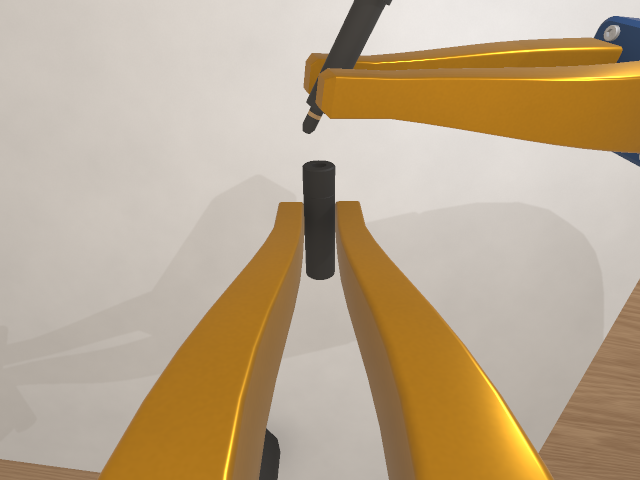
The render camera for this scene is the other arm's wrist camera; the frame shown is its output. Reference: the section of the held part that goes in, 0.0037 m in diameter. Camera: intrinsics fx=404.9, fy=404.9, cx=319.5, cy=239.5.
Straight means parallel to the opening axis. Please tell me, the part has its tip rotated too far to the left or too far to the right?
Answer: Too far to the left.
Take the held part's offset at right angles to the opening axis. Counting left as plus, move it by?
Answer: -3.3 mm
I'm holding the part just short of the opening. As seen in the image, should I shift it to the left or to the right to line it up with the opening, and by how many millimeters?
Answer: To the right, 3.3 mm
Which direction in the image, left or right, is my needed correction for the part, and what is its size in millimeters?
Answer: Right, 3.3 mm
